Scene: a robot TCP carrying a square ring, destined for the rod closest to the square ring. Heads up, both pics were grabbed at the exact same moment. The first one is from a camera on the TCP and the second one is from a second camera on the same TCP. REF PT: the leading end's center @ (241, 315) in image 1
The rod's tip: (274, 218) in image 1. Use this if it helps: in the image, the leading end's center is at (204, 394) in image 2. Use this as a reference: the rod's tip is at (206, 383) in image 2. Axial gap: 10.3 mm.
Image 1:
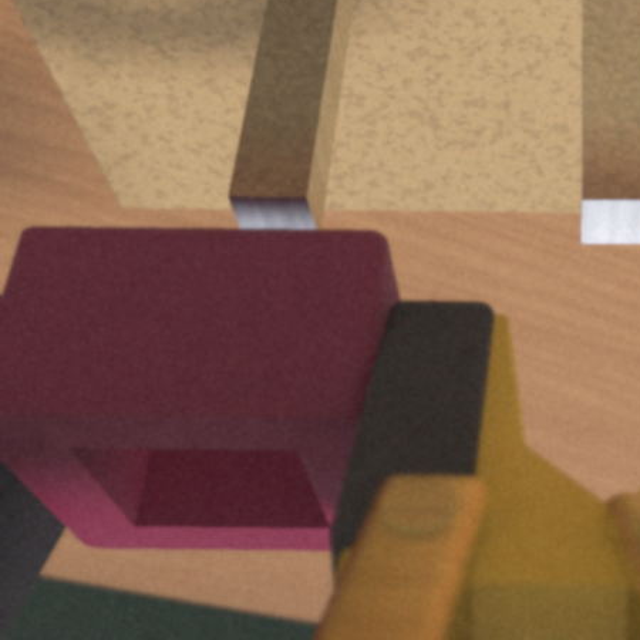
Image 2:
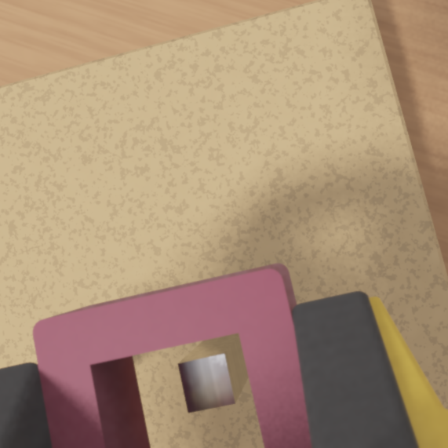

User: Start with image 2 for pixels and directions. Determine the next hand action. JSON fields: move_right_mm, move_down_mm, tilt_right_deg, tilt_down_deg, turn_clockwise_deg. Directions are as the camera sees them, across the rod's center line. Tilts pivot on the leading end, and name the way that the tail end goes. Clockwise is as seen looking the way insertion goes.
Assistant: {"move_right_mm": -1.5, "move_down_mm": 0.7, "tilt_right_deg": 0, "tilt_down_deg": 0, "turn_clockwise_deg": 0}
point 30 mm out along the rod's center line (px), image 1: (221, 528)
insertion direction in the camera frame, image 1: [0.01, -0.83, 0.56]
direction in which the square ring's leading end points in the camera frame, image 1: [0.01, -0.83, 0.56]
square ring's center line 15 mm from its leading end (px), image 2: (182, 425)
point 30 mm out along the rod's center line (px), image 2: (158, 445)
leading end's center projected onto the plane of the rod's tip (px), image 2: (216, 378)
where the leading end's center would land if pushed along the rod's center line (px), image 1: (258, 220)
